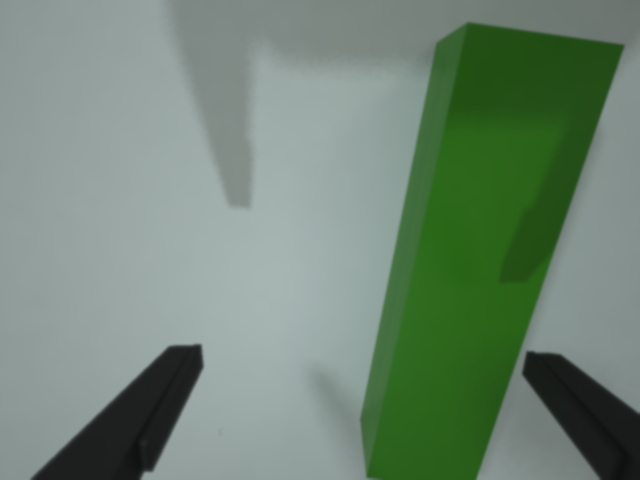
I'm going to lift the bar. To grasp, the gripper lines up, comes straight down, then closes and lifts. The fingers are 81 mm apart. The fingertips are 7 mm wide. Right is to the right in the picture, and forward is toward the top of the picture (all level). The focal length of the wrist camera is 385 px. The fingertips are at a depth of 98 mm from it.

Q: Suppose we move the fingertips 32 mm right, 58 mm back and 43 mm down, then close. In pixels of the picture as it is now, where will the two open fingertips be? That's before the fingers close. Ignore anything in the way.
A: (328, 415) and (529, 420)

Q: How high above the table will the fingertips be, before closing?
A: 12 mm

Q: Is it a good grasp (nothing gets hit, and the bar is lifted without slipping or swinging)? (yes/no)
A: yes
